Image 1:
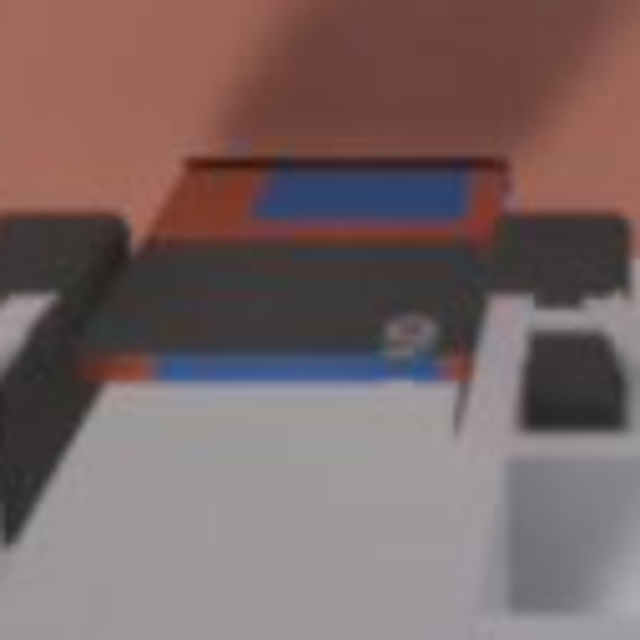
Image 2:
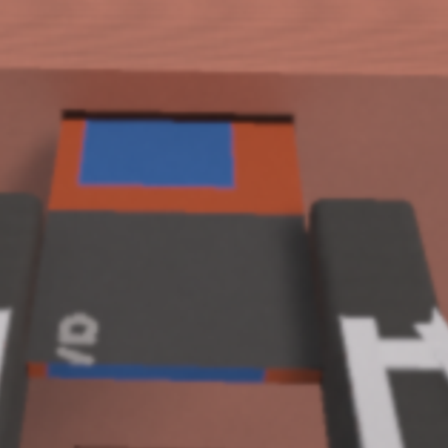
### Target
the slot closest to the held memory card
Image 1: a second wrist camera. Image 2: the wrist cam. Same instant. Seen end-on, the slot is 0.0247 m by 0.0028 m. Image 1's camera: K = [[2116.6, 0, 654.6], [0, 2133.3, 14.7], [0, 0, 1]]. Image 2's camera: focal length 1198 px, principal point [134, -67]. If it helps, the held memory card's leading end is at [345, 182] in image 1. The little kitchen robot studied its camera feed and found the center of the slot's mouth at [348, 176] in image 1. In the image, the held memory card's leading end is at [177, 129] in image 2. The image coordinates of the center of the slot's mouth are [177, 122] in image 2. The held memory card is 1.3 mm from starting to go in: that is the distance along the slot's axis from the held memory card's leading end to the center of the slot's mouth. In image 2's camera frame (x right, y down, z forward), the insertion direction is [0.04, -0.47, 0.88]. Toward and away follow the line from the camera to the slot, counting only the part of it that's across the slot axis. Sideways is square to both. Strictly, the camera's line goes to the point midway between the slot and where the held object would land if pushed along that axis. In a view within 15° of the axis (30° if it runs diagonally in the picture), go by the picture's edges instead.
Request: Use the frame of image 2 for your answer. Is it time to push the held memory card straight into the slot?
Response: Yes. It's lined up and straight, so push it straight in.
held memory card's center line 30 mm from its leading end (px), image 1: [279, 355]
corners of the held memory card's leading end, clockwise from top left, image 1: [183, 169], [506, 169], [506, 195], [185, 196]
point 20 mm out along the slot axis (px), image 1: [306, 281]
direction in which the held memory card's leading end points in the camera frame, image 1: [0.00, -0.27, 0.96]
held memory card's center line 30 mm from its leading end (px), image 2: [173, 354]
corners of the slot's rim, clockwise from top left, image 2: [59, 109], [296, 113], [294, 135], [60, 131]
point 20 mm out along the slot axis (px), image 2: [175, 257]
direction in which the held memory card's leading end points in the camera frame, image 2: [0.04, -0.47, 0.88]
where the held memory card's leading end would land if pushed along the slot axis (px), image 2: [177, 122]
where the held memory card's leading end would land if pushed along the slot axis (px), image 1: [348, 176]
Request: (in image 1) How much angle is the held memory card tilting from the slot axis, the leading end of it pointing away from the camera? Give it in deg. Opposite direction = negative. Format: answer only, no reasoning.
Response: 0
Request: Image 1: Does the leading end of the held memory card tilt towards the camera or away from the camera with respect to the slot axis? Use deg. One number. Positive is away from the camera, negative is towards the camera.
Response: 0
